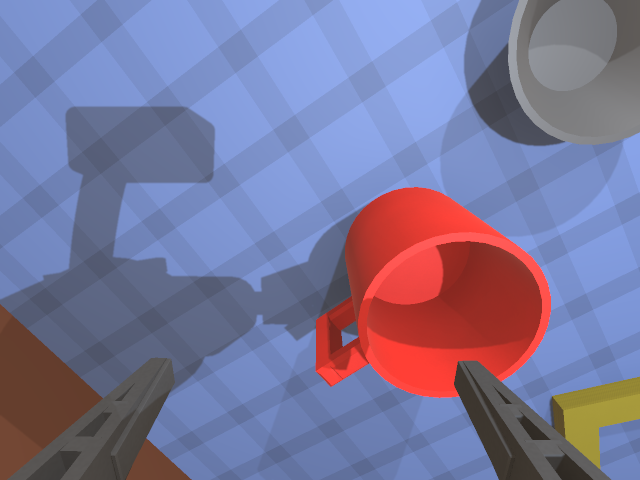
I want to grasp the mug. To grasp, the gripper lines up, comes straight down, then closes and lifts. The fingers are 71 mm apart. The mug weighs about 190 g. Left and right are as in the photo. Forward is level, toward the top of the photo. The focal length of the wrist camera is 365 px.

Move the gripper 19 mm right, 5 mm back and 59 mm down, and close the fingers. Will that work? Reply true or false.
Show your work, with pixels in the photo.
Open fingertips: [276, 281] and [449, 282]
Their height above the table: 70 mm
Way in: clear.
The fingers overlap it by 8 mm from their tips.
Width at the pads: 5 mm
Once gripped, the pads press on it head-on.
Weight: about 190 g
Center of mass: [413, 280], 34 mm horizontally from the middle of where it's gripped
The pads can hold that.
Answer: true
